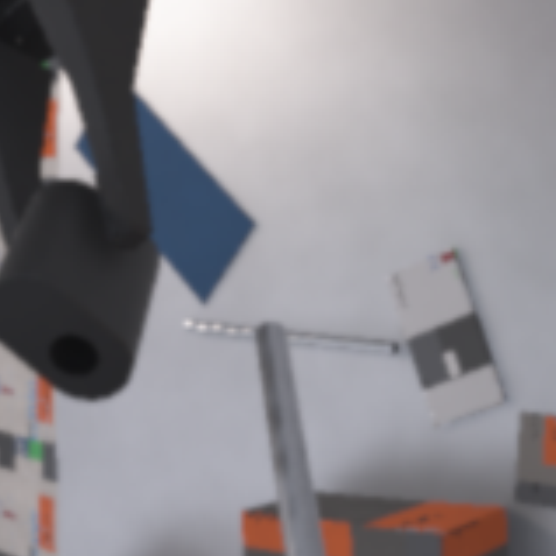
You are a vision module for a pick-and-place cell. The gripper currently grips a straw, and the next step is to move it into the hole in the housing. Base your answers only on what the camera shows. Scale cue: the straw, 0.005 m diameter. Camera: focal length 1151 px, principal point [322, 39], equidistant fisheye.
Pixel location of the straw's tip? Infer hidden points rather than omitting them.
[270, 333]

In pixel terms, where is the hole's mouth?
[73, 355]

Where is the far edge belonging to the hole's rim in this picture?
[70, 375]

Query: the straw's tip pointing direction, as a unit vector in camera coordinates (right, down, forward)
[-0.13, -0.41, 0.90]

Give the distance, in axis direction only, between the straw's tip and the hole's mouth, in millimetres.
2.9

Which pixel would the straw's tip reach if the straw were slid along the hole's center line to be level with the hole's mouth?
[271, 323]

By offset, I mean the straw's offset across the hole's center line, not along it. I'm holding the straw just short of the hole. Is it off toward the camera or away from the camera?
It's off toward the camera.

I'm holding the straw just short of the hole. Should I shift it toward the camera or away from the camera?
I should shift it away from the camera.

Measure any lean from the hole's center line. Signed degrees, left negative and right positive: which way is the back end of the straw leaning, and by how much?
+9°

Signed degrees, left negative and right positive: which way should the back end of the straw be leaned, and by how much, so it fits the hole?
-9°

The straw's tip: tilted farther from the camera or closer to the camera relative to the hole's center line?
Closer

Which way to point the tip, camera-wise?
Away from the camera.
